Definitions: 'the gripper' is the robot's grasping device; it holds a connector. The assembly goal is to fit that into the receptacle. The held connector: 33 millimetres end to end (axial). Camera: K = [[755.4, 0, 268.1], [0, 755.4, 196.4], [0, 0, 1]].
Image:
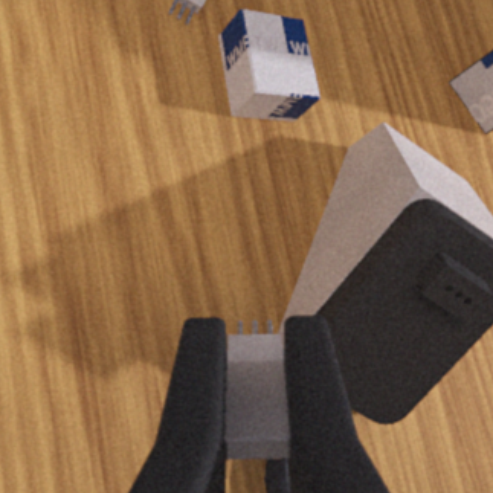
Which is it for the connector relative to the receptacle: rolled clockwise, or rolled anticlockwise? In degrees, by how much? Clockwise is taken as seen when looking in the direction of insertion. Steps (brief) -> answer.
Across its tip, its midline runs from (236,322) to (271,322)
Matched to the receptacle, that would run from (240,313) to (268,331)
So it's rolled about 36° anticlockwise
Answer: Anticlockwise, 36°
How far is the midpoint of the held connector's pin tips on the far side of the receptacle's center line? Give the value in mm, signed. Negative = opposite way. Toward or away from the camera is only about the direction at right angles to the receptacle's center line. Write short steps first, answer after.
Tip at (254,322), receptacle at (458,295)
Gap along the axis ≈ 18.8 mm
Pushed straight in, it lands at (253,271)
Its miss has a component of 75.7 px nearer to the camera
Scale that way ≈ 4.41 px/mm
Offset = 75.7 / 4.41 = 17.2 mm
Answer: -17.2
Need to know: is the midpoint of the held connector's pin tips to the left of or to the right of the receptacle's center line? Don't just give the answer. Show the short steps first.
Tip at (254,322), receptacle at (458,295)
Gap along the axis ≈ 18.8 mm
Pushed straight in, it lands at (253,271)
Its miss has a component of 191.4 px to the left
Scale that way ≈ 5.06 px/mm
Offset = 191.4 / 5.06 = 37.8 mm
Answer: Left
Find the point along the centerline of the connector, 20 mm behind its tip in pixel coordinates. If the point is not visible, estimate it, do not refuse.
(256,392)
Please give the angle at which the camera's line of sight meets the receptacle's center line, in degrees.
33°
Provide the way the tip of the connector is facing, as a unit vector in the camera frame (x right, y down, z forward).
[-0.03, -0.36, 0.93]
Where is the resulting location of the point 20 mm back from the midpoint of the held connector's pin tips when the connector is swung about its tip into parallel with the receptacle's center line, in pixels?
(255,394)
